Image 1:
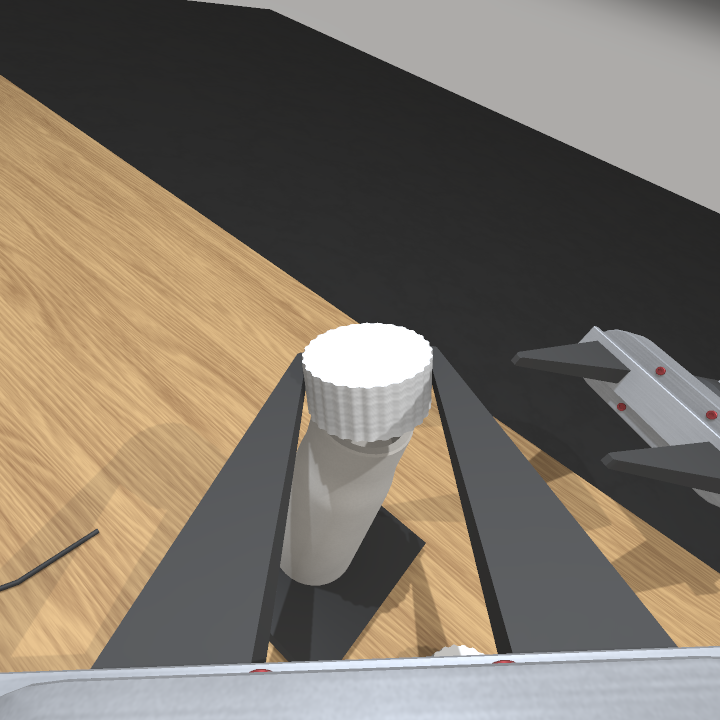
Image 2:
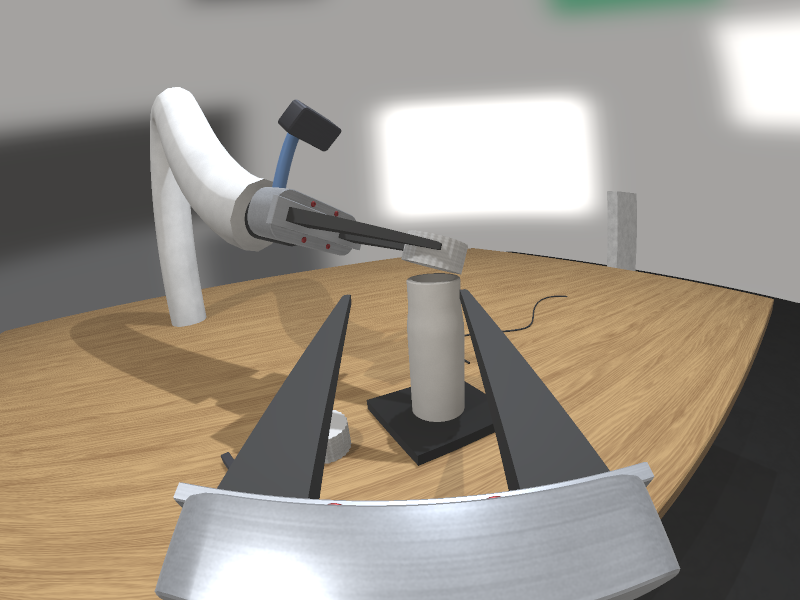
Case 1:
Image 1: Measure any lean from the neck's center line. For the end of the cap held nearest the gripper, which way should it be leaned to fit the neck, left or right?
right
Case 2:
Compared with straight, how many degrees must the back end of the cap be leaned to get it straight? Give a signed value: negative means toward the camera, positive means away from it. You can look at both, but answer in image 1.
-7.1°
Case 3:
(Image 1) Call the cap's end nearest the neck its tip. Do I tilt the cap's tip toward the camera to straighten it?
No.
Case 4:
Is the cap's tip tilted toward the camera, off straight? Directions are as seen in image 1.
Yes.
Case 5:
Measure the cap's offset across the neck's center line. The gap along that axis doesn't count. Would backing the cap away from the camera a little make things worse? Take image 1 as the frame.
No
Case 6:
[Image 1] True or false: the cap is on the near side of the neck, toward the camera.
True
